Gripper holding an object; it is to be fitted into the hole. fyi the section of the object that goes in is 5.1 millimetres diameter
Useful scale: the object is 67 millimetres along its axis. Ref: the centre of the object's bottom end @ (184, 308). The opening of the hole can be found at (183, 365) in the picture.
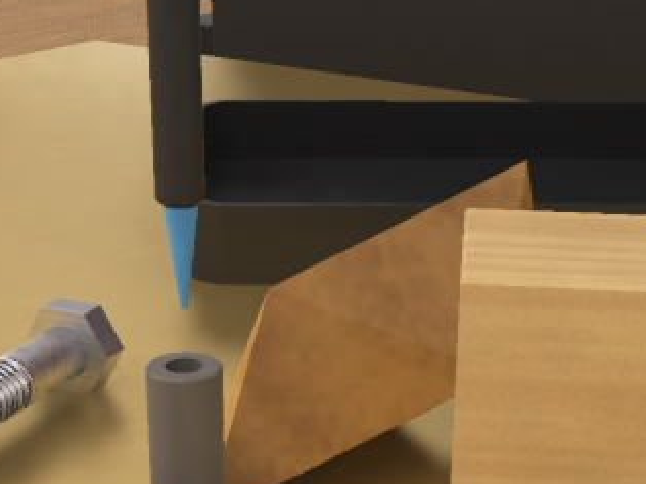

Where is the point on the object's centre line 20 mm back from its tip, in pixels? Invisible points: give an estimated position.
(179, 177)

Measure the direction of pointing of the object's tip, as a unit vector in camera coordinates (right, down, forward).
[-0.02, 0.92, 0.40]

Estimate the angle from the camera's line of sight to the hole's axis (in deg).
68

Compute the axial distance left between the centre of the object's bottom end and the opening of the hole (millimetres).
12.7

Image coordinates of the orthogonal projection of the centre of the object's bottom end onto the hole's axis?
(181, 289)

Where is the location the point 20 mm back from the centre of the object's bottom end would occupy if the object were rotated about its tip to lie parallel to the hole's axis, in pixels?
(179, 177)

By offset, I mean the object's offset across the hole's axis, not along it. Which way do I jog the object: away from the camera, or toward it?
away

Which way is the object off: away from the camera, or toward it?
toward

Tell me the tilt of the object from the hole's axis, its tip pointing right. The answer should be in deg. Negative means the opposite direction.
0

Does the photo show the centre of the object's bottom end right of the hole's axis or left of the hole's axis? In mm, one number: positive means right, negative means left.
0.4

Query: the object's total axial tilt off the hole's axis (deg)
1
